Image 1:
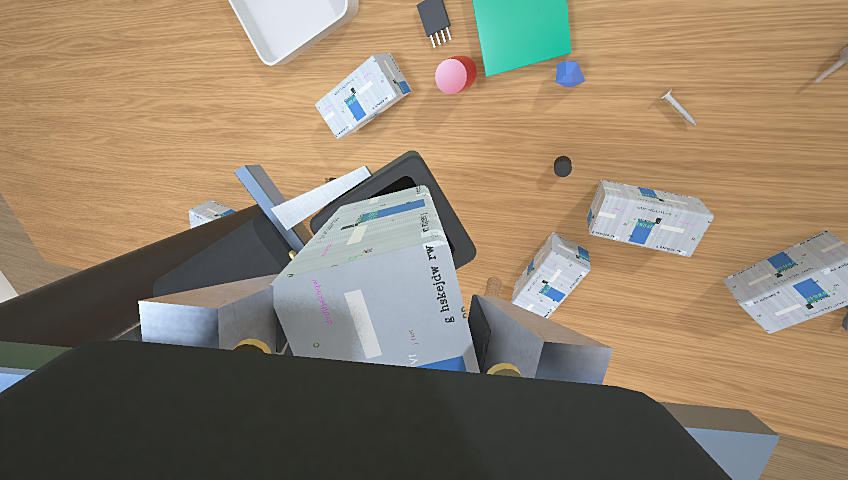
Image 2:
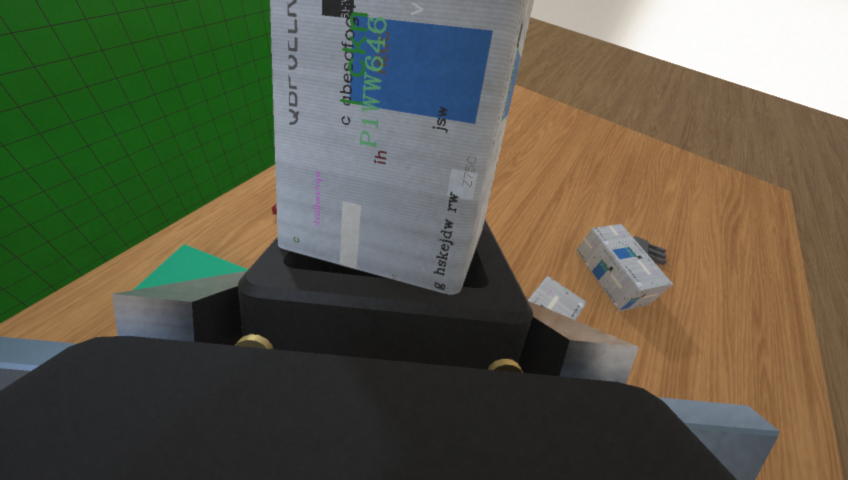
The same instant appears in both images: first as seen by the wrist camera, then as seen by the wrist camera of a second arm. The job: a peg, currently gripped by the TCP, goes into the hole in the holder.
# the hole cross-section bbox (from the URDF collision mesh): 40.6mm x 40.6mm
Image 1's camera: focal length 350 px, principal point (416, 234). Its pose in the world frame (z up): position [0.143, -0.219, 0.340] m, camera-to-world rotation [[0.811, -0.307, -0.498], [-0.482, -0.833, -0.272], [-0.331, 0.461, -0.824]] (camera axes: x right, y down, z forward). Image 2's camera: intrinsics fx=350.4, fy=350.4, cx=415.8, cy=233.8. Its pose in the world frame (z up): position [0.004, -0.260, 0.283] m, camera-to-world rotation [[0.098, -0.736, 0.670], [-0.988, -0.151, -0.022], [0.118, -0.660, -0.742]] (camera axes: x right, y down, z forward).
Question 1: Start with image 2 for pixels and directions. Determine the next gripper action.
Roll the peg 17.2° counterclockwise, as seen from its rear end. Then push it straight in.
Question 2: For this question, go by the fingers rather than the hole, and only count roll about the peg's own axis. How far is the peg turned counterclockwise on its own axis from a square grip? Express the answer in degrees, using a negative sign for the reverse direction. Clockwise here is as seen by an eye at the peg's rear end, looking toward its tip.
21.6
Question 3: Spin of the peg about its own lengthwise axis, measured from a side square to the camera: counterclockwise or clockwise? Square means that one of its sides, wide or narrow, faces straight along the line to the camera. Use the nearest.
Clockwise
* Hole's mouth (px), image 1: (393, 238)
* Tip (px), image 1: (394, 239)
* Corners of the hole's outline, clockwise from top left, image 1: (327, 223), (408, 172), (457, 252), (379, 297)
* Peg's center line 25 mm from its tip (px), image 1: (391, 259)
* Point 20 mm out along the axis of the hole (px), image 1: (391, 253)
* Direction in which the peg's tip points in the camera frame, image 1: [-0.02, -0.28, 0.96]
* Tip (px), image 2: (394, 234)
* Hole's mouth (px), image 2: (392, 235)
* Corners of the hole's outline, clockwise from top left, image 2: (327, 199), (464, 215), (491, 289), (277, 266)
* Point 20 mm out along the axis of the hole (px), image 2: (401, 152)
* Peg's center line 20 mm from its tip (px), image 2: (403, 151)
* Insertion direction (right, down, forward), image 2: [-0.13, 0.91, 0.40]
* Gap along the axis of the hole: 0.3 mm
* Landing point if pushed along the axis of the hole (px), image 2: (394, 235)
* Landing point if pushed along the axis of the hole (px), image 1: (394, 238)
